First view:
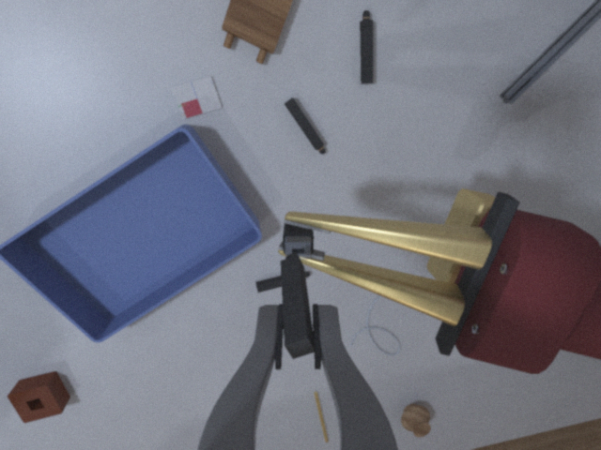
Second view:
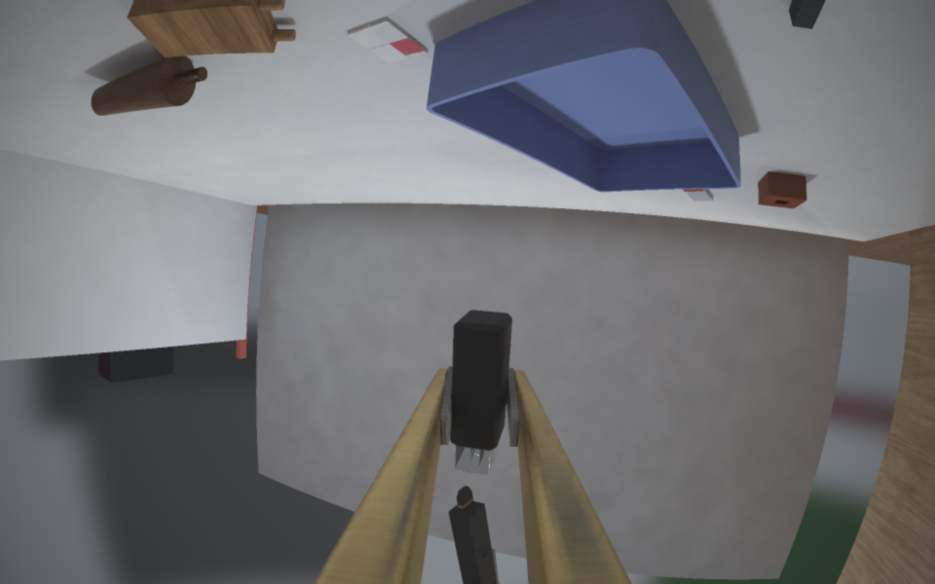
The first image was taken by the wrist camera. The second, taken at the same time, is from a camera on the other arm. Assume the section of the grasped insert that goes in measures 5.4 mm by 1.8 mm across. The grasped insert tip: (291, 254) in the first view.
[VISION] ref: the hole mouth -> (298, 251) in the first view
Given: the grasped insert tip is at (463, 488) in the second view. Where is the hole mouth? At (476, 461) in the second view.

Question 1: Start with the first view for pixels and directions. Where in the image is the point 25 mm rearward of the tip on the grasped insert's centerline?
(295, 292)
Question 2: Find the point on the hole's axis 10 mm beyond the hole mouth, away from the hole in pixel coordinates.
(298, 260)
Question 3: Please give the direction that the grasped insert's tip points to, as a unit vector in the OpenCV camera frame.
[-0.08, -0.55, 0.83]
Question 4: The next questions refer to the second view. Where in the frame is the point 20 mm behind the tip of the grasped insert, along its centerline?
(472, 541)
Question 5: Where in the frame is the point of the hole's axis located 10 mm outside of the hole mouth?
(474, 490)
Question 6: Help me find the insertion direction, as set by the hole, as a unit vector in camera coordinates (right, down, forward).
[0.04, -0.98, -0.18]
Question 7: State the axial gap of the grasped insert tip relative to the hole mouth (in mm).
12.3
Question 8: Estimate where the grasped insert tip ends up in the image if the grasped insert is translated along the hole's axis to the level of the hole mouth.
(464, 453)
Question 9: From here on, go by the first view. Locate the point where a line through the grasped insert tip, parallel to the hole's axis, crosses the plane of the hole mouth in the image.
(292, 243)
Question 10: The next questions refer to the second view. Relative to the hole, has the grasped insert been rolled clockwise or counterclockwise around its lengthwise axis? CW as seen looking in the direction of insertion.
Counterclockwise
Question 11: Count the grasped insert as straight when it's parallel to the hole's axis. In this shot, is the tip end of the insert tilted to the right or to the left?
It's tilted to the left.
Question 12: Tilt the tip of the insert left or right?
Right
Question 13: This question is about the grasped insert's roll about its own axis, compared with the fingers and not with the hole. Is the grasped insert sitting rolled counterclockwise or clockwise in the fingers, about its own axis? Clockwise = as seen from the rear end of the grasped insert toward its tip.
Counterclockwise
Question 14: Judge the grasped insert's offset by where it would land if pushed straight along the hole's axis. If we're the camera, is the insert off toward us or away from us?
away from us
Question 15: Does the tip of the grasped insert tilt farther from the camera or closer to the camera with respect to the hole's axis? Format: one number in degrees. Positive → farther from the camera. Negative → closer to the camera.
6
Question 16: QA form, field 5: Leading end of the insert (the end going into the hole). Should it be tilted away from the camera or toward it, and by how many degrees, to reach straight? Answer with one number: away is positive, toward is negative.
-6°
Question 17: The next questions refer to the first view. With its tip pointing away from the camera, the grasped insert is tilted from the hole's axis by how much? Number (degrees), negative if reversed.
-12
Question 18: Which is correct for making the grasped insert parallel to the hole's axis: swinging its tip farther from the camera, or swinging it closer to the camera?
Farther
